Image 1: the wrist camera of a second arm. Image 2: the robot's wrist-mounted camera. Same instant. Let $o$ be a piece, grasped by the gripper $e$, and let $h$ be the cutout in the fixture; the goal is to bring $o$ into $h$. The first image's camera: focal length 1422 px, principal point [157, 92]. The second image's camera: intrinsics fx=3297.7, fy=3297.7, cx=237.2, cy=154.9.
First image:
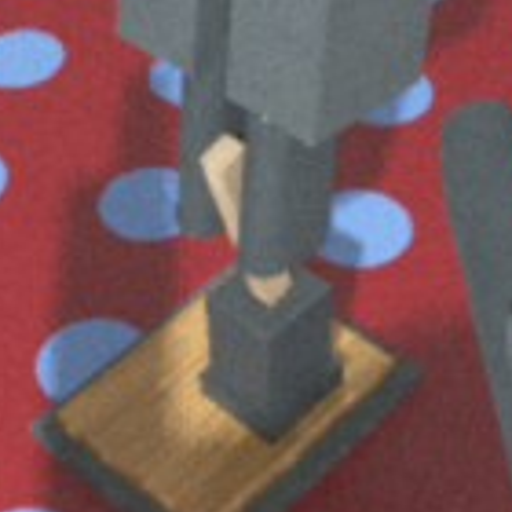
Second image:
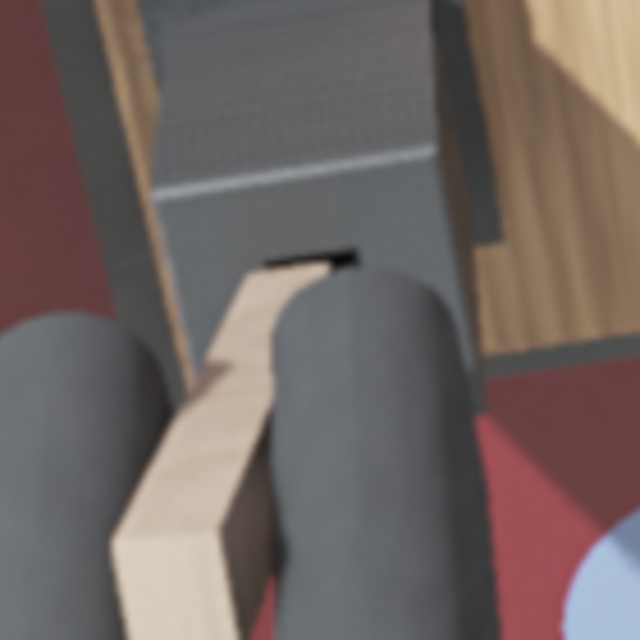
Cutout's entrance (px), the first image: [267, 289]
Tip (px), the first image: [272, 289]
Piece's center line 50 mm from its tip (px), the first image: [226, 162]
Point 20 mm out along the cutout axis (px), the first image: [264, 223]
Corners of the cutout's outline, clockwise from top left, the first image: [244, 292], [269, 272], [290, 285], [265, 306]
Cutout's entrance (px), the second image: [321, 309]
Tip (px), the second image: [297, 321]
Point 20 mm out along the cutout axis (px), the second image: [319, 479]
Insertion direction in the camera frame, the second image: [0.03, -0.47, 0.88]
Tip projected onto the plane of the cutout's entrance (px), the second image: [297, 311]
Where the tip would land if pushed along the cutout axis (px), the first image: [272, 292]
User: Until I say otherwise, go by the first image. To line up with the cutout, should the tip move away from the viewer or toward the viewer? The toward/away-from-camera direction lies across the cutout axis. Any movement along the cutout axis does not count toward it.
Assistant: Away
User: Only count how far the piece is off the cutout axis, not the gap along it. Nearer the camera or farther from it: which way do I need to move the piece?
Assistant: Farther from it.
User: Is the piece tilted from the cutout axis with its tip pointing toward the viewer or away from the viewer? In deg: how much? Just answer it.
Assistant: Away, 14°
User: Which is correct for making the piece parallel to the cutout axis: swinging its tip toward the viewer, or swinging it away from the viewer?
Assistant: Toward
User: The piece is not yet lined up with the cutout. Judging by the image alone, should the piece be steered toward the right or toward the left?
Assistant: Toward the left
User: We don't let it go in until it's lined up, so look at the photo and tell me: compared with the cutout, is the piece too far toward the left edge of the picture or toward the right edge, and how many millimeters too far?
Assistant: Toward the right edge, 1 mm
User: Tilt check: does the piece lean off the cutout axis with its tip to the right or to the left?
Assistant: Right
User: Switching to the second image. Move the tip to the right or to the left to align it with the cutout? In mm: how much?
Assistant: Right, 2 mm
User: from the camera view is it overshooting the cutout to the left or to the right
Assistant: to the left
